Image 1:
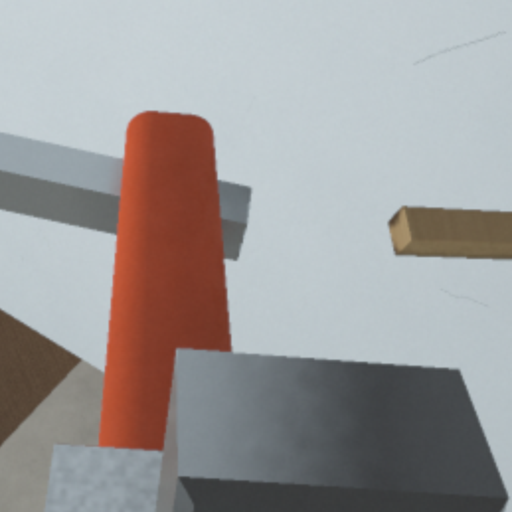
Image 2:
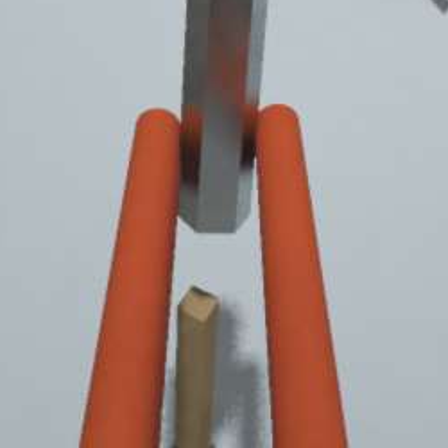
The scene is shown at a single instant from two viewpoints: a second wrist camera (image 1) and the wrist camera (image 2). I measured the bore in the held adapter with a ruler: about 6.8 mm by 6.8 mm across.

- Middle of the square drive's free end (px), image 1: [399, 230]
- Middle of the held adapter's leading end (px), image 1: [242, 223]
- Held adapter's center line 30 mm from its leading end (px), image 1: [52, 182]
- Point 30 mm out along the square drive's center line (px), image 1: [226, 222]
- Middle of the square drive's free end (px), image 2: [197, 303]
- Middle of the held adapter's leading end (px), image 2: [213, 215]
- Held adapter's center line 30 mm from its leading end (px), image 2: [223, 58]
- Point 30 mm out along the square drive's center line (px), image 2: [202, 196]
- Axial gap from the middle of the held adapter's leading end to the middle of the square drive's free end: 28.5 mm
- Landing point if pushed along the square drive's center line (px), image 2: [208, 316]
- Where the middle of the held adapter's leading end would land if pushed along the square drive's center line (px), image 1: [409, 231]

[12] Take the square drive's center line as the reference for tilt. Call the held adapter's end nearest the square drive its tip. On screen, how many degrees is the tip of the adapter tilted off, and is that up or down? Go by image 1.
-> 10°, down

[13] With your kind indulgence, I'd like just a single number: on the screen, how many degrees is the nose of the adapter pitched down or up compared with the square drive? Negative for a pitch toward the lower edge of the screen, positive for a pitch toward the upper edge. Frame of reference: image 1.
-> -10°

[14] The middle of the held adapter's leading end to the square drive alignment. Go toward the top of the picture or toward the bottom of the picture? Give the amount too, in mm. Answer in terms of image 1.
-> 0.0 mm

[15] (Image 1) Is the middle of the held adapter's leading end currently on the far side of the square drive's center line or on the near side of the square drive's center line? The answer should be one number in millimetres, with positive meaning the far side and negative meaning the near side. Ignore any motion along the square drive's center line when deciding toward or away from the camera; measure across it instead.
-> -3.6

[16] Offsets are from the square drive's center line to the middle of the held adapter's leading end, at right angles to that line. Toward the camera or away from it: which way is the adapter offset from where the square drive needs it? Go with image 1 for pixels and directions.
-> Toward

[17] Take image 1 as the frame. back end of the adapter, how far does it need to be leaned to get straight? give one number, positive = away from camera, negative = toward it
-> -12°

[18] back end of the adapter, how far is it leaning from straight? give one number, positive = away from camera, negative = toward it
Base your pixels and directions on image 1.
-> +12°

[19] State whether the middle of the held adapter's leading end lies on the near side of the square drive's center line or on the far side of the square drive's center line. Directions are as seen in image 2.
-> Near side

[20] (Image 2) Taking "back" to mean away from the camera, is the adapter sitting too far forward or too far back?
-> too far forward

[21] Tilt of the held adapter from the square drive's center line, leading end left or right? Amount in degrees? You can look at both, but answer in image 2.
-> Left, 1°

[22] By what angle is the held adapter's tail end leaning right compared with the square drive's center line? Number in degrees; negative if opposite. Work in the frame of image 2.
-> 1
